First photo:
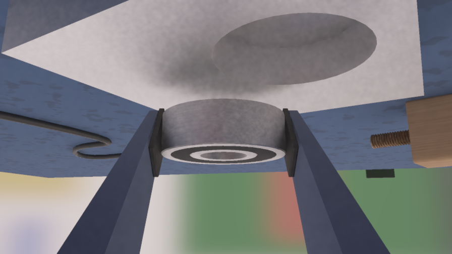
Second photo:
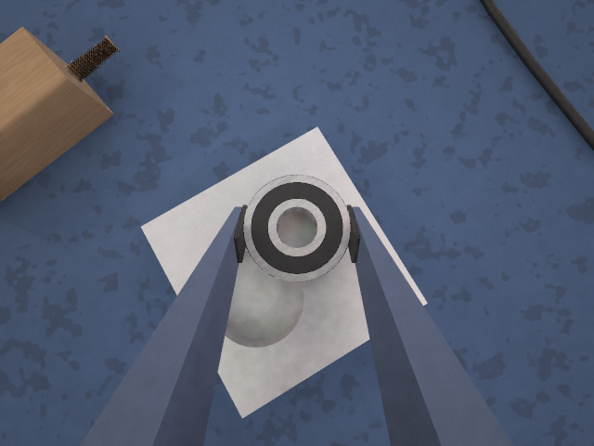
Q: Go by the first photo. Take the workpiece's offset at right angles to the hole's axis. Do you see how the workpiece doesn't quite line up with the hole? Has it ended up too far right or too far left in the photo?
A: It's ended up too far left.
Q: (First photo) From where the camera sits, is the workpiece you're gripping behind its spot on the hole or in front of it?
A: Behind
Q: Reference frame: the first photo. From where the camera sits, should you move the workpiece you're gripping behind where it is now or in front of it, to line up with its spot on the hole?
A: In front
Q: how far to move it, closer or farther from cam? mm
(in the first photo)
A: closer, 25.1 mm
